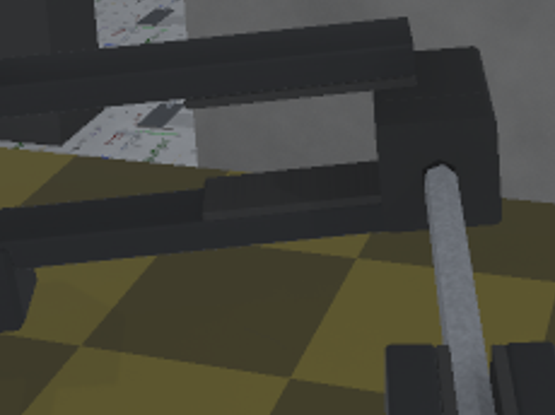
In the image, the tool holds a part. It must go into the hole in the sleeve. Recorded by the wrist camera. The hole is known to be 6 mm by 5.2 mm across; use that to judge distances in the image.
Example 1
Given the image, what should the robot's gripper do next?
Twist the part 13.3 degrees counterclockwise, as seen from its back end. Then push it straight in.
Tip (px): [440, 178]
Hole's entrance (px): [439, 175]
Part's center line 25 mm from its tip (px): [454, 279]
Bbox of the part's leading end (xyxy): [424, 164, 455, 191]
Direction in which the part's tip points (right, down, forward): [0.00, -0.35, 0.94]
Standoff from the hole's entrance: 0.2 mm
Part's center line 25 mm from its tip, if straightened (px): [454, 279]
